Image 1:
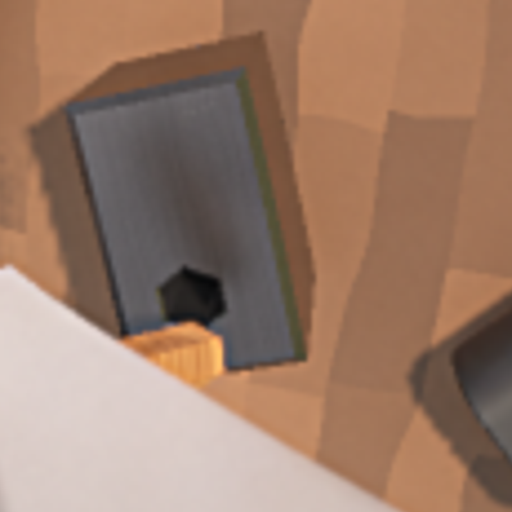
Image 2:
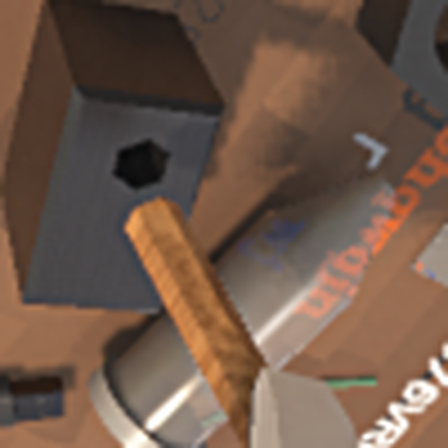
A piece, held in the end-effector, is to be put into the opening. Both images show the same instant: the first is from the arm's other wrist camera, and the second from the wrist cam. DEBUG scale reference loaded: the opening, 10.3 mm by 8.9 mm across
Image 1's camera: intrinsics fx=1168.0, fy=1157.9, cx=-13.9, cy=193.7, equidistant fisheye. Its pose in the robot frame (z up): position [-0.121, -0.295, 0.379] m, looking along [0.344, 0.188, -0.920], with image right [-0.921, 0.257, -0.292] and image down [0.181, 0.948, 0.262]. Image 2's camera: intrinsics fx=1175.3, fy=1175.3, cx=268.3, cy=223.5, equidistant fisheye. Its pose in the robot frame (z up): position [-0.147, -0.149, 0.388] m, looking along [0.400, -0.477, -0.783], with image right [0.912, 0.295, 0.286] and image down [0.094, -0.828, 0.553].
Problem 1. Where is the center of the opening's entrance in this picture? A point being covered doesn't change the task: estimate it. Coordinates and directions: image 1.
[192, 301]
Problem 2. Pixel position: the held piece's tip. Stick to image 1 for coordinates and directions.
[196, 356]
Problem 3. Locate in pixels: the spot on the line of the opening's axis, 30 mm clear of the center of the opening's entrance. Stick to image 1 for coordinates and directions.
[159, 386]
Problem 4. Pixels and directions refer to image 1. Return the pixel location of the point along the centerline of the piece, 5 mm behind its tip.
[177, 361]
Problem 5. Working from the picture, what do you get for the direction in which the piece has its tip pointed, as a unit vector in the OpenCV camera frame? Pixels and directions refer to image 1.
[0.63, -0.02, 0.78]
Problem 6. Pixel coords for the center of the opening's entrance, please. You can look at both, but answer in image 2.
[142, 166]
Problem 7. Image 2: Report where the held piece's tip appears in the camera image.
[151, 215]
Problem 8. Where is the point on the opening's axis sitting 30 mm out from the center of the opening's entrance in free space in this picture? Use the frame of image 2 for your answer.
[182, 270]
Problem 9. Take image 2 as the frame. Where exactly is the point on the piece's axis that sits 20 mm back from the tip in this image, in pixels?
[207, 319]
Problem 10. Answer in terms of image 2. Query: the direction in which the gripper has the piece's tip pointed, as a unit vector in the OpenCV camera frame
[-0.46, -0.77, 0.45]
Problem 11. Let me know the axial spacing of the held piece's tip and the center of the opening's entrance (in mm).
17.9
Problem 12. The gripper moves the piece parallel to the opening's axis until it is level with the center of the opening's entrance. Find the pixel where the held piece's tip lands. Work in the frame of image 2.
[129, 157]
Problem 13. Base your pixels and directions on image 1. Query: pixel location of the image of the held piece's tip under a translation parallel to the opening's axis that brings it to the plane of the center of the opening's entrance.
[211, 308]
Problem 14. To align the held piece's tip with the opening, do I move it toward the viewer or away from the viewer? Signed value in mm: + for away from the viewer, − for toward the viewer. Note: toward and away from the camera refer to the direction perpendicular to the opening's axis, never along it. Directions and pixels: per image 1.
0.0
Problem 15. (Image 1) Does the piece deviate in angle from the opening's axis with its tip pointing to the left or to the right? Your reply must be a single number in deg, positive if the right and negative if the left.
25
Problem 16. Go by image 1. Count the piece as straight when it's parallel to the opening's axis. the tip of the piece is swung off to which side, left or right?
right
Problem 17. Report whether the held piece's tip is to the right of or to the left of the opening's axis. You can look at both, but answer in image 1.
right
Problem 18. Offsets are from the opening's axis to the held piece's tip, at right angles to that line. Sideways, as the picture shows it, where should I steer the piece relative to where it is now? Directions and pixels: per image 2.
Further right
